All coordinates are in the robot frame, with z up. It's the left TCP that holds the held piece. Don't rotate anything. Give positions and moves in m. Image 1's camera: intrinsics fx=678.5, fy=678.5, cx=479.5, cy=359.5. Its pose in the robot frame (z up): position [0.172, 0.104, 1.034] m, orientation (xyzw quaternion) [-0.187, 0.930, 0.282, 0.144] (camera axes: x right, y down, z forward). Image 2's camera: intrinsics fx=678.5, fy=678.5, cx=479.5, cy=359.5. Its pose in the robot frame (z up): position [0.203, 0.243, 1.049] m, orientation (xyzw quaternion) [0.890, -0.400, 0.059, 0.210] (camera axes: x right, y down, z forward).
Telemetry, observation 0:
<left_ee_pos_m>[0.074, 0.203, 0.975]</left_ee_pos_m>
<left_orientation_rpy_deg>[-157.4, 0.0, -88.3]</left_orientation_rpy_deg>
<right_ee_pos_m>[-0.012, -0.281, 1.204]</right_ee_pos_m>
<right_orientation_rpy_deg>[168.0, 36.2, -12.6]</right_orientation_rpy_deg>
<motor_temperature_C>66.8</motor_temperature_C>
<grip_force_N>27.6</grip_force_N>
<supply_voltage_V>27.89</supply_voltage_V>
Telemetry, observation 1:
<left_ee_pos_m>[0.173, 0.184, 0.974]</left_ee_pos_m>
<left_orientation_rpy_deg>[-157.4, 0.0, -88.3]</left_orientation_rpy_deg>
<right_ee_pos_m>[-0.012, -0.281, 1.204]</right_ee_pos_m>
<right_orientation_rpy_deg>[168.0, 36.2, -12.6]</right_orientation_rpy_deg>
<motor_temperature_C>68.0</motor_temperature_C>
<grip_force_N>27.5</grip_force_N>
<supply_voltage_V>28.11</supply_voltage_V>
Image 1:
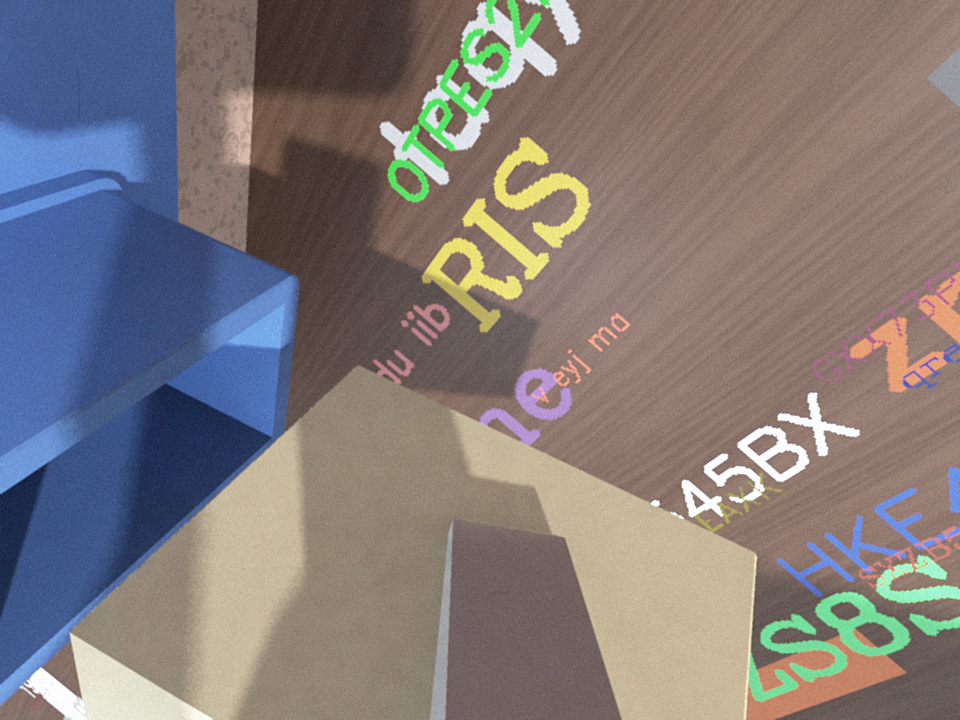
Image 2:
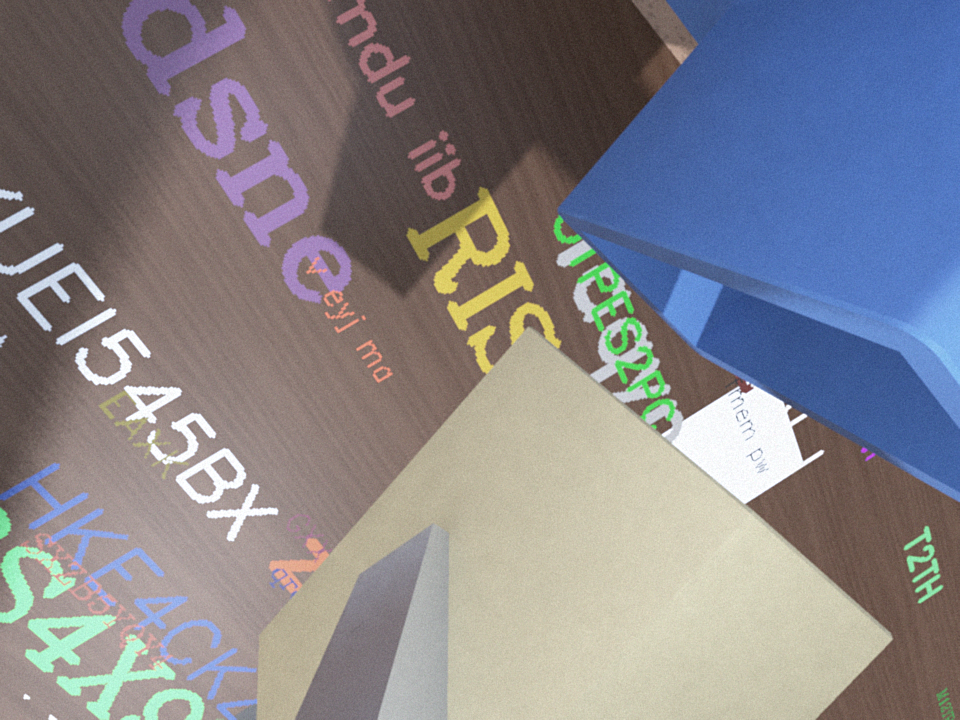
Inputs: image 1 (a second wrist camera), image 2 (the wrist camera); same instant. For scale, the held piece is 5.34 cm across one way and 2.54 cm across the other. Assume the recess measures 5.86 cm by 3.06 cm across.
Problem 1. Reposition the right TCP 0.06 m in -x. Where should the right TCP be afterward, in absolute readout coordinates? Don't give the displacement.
[-0.072, -0.281, 1.204]
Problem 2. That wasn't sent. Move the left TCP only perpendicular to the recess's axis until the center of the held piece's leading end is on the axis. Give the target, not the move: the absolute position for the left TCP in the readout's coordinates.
[0.173, 0.184, 0.974]
